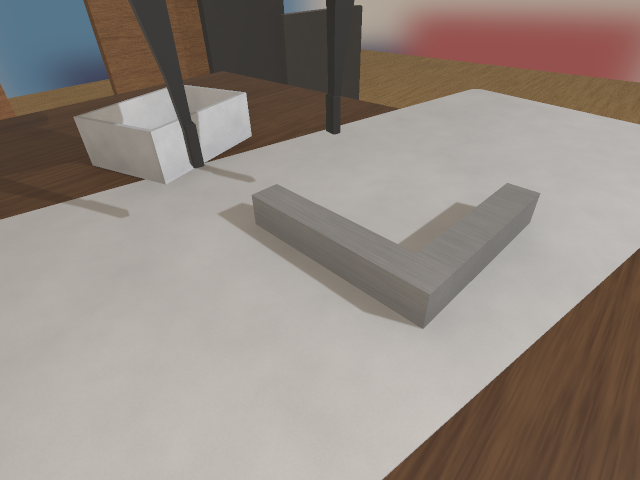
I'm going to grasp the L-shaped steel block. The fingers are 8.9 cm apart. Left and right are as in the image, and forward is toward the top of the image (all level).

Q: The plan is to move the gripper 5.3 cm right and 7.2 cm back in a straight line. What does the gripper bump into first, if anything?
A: Nothing
